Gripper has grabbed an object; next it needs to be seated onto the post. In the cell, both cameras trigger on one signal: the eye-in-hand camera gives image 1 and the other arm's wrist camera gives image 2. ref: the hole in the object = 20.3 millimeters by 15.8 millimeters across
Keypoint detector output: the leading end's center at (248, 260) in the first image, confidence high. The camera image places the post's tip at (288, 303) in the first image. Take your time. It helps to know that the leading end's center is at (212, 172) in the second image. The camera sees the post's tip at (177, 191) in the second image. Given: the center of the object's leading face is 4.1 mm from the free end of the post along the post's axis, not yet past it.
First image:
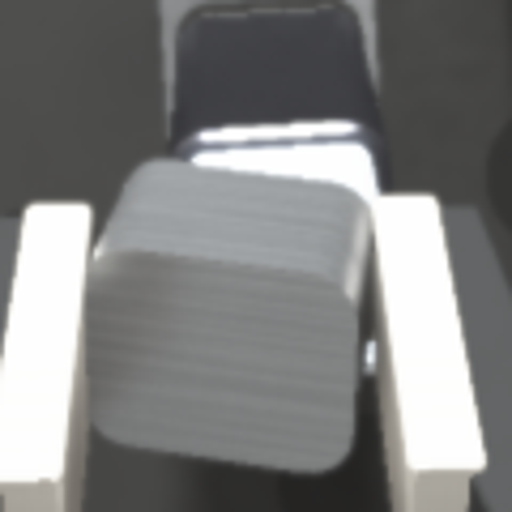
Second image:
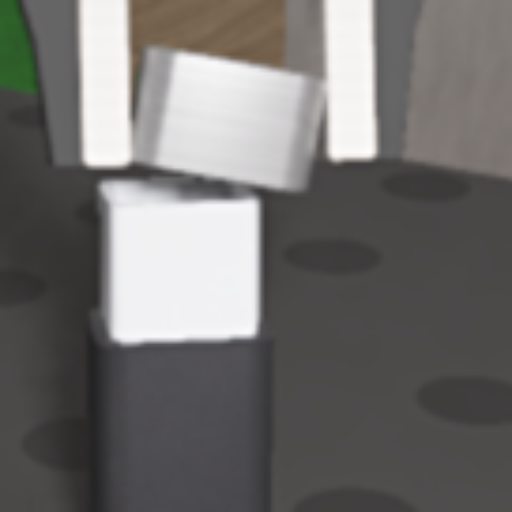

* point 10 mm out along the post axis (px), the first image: (293, 359)
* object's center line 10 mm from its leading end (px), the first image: (227, 327)
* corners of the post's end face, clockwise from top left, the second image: (98, 181), (240, 176), (260, 201), (111, 207)
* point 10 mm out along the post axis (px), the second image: (177, 118)
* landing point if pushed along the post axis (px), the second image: (212, 201)
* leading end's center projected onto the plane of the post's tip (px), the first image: (247, 240)

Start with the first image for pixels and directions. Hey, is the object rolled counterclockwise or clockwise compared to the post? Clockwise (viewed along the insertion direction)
clockwise

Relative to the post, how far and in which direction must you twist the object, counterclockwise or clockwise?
Twist it 5° counterclockwise.

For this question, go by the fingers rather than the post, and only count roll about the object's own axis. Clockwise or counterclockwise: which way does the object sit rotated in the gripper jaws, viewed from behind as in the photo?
Clockwise

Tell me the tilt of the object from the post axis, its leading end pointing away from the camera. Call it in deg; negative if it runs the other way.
-6

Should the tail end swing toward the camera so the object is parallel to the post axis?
yes

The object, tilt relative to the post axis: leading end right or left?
right

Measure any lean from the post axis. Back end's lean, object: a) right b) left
b

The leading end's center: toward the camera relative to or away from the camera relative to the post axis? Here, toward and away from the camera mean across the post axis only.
toward

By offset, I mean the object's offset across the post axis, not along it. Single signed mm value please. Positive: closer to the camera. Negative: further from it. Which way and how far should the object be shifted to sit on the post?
-6.6
